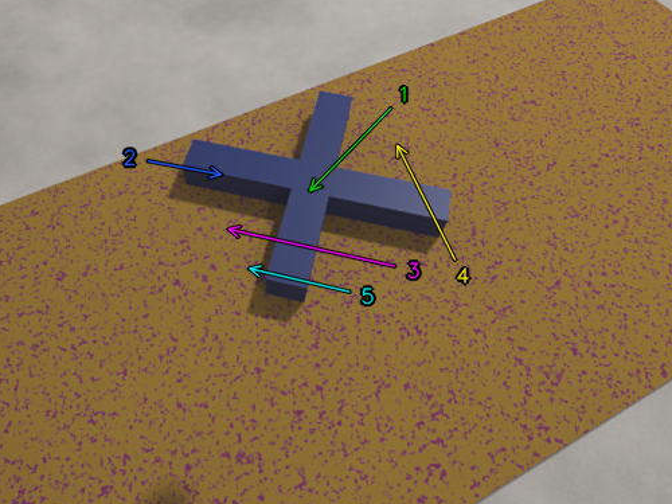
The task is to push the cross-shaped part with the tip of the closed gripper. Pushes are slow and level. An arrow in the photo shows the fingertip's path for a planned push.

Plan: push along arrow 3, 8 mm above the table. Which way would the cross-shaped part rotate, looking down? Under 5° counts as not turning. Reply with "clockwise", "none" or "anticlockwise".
clockwise
